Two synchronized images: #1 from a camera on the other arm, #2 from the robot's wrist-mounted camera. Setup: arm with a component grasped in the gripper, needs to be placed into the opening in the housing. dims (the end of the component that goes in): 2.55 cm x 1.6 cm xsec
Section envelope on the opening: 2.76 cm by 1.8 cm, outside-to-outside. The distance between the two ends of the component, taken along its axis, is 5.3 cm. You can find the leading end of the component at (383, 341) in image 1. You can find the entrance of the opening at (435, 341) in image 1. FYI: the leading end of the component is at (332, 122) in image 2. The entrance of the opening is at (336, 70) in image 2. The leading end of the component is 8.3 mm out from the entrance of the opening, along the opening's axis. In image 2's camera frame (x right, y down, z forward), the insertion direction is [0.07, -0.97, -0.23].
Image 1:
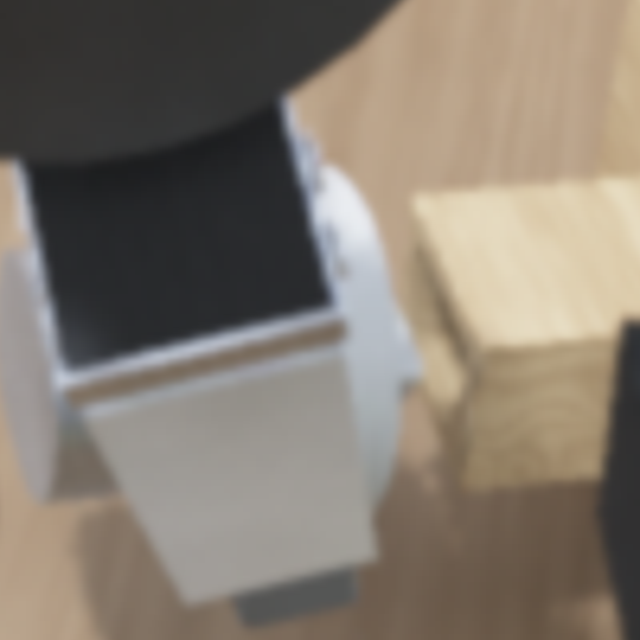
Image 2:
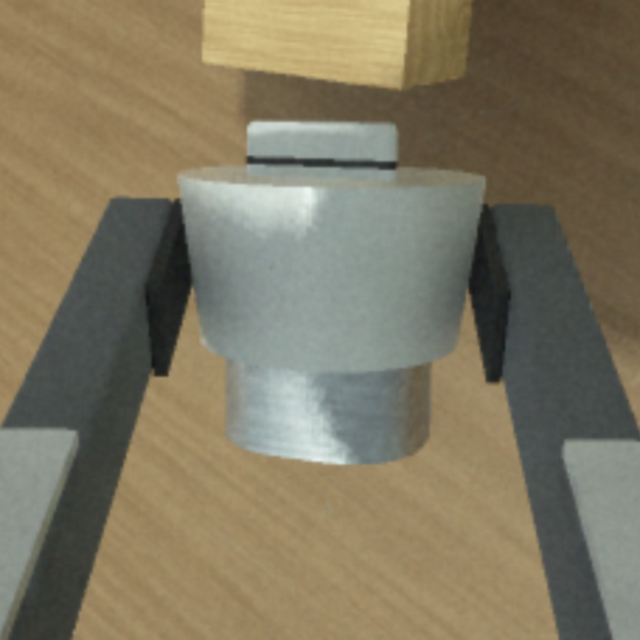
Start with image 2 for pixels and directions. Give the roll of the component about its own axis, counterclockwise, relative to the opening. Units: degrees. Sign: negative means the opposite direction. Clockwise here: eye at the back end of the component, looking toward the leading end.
-10
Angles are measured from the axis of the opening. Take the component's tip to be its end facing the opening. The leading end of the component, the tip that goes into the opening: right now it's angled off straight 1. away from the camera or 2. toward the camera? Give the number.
1
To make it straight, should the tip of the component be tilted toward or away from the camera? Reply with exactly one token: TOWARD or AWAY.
TOWARD
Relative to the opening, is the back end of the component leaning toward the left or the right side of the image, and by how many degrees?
Toward the right side, 3 degrees
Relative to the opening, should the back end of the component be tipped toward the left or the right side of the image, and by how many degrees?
Toward the left side, 3 degrees
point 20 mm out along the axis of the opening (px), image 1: (301, 355)
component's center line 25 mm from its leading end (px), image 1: (217, 357)
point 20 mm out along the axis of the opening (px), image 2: (327, 187)
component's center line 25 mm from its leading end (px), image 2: (330, 271)
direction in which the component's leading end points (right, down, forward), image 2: [0.02, -1.00, -0.09]
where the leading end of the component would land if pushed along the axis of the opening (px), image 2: (336, 72)
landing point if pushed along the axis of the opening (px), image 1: (438, 336)
